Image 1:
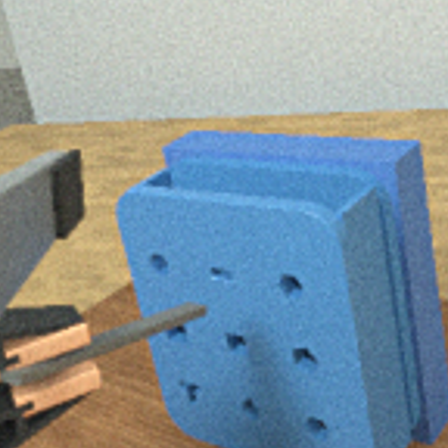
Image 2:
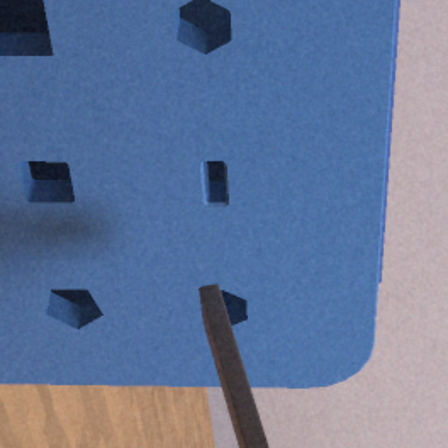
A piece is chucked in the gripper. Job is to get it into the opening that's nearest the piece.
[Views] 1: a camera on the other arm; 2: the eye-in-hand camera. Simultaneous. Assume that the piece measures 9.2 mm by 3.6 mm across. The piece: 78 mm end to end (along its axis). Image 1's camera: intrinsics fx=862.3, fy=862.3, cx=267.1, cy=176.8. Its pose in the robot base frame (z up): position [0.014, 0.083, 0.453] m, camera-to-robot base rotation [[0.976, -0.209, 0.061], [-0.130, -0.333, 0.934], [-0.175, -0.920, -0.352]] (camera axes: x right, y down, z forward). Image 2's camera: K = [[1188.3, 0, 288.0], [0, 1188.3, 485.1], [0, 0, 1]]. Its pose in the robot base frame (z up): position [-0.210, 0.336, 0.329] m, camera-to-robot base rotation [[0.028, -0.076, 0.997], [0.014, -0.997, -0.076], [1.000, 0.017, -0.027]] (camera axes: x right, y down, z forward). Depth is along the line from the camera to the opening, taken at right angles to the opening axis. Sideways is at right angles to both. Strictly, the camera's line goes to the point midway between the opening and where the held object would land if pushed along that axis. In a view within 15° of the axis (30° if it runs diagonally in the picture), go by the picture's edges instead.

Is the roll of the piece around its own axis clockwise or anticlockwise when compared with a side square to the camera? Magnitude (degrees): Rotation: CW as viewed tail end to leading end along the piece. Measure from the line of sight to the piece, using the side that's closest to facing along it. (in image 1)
Can't tell exactly from this view: probably between 43 deg clockwise and 2 deg anticlockwise. A closer look or another angle would help.
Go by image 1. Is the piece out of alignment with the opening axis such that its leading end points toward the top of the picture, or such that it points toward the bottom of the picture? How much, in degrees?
Down, 13 deg
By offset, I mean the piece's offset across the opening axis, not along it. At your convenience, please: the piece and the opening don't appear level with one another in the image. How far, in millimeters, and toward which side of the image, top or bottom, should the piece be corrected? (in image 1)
Toward the top, 4 mm
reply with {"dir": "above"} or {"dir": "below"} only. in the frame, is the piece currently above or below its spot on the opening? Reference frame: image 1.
{"dir": "below"}
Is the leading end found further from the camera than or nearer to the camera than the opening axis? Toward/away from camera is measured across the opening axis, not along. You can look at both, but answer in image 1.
Nearer
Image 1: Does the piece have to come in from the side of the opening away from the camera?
No
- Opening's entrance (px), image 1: (221, 274)
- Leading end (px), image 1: (197, 308)
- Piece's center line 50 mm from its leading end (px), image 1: (86, 349)
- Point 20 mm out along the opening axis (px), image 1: (188, 301)
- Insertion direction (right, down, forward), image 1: [0.56, -0.39, 0.73]
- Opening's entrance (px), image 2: (214, 184)
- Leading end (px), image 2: (211, 305)
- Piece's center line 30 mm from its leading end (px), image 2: (247, 428)
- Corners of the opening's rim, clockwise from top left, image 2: (202, 162), (223, 162), (226, 204), (206, 204)
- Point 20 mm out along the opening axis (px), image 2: (207, 258)
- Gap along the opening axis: 24 mm
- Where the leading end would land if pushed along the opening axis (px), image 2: (219, 216)
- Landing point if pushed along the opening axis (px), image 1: (237, 276)
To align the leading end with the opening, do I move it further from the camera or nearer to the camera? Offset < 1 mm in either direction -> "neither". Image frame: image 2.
Nearer
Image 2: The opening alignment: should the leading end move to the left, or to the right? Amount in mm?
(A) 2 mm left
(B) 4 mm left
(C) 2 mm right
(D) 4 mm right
A
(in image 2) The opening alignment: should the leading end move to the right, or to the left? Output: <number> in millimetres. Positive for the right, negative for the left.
-2
